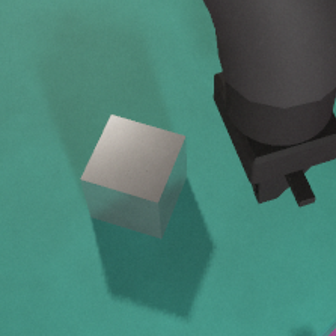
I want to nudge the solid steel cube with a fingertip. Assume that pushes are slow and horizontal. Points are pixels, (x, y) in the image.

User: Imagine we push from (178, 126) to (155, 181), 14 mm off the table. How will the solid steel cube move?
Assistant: It slides, and turns clockwise by about 30° (seen from above).
